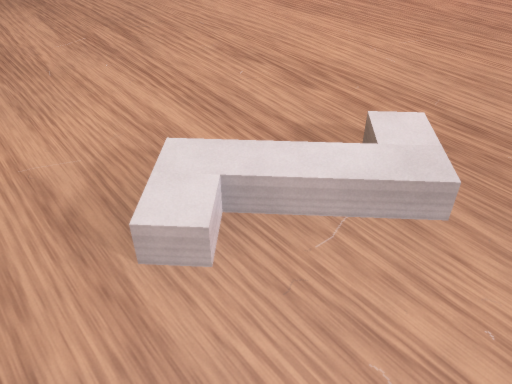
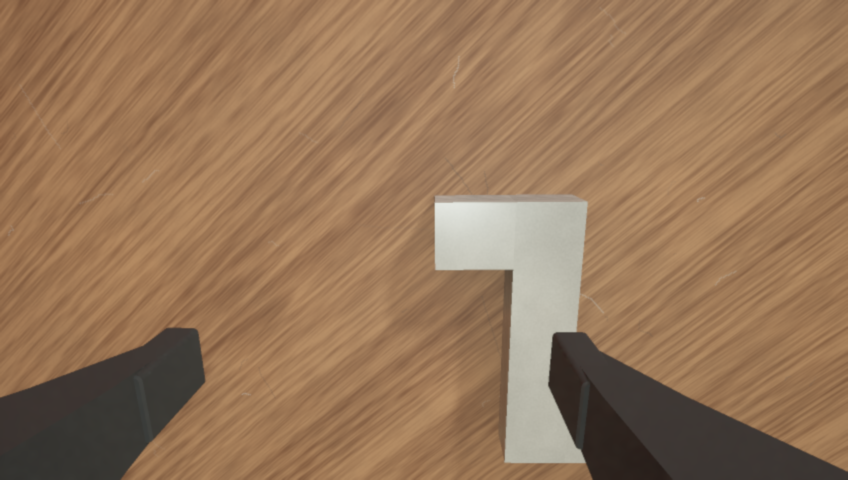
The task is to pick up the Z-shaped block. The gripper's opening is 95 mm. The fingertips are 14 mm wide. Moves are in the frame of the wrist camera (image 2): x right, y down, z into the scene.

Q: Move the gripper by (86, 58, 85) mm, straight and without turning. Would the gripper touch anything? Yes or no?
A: No

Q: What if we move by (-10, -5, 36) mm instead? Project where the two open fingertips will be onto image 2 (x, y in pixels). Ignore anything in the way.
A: (227, 315) and (491, 318)

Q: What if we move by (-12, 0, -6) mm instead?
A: (144, 361) and (508, 366)

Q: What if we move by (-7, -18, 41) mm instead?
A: (242, 276) and (498, 278)

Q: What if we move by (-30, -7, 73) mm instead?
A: (221, 294) and (432, 296)

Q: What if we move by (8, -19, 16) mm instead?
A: (254, 282) and (559, 285)

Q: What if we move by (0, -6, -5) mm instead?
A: (192, 338) and (555, 343)
